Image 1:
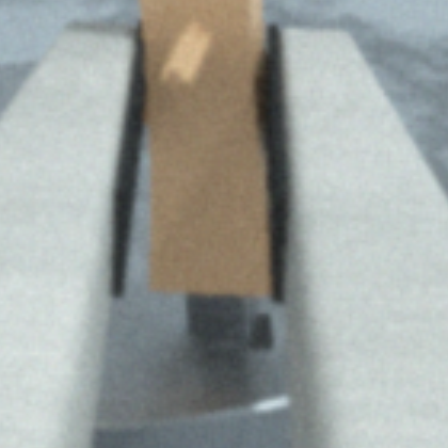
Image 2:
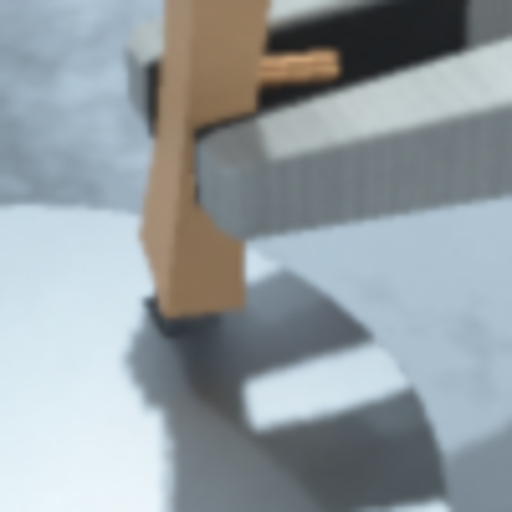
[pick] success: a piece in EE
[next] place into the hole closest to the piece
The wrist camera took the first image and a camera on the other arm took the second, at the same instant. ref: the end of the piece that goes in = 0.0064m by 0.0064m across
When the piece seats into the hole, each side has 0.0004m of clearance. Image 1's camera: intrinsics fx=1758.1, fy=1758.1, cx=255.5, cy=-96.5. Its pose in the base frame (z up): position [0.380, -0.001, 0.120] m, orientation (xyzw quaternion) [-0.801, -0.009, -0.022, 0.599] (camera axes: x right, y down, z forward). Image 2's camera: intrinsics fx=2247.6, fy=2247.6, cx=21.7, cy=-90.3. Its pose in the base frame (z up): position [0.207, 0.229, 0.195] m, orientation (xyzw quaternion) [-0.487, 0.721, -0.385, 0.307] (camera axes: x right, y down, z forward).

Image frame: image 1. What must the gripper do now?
Tilt the piece's top 6° right and 3° to the far side, pivoting on its tip. Turn it 10° counterclockwise, as seen from its top. Move the piece 1.3 mm right. Then guide it straight in.
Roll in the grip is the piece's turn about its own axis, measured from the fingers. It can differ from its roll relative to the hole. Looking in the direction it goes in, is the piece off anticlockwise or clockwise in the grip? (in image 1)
clockwise
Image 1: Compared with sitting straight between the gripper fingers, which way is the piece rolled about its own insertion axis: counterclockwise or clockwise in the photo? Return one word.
clockwise
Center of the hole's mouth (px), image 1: (237, 330)
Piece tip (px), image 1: (224, 321)
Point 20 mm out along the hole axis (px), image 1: (245, 149)
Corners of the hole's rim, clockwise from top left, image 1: (201, 310), (272, 313), (273, 350), (200, 348)
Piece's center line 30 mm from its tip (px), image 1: (205, 51)
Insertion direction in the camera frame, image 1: [-0.05, 0.96, 0.28]
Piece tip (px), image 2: (187, 310)
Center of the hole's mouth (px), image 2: (182, 310)
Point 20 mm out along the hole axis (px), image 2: (176, 167)
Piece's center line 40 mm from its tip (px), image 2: (212, 25)
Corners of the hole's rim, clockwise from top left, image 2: (139, 299), (199, 281), (225, 321), (164, 340)
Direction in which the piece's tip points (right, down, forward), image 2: [-0.02, 0.82, 0.58]
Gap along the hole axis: 1.1 mm
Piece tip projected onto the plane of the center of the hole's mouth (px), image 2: (187, 317)
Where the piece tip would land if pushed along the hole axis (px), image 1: (223, 330)
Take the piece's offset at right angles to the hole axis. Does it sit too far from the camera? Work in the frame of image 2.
No.
